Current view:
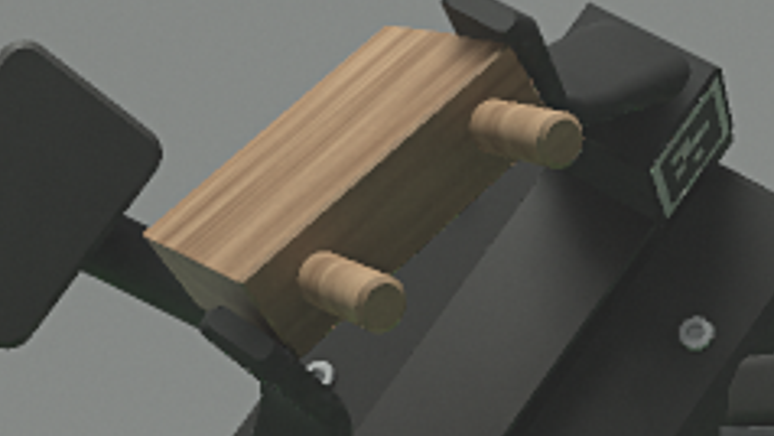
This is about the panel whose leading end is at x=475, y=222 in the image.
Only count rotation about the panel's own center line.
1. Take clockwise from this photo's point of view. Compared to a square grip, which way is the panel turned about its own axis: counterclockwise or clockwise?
Clockwise
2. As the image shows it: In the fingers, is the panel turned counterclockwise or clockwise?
Clockwise
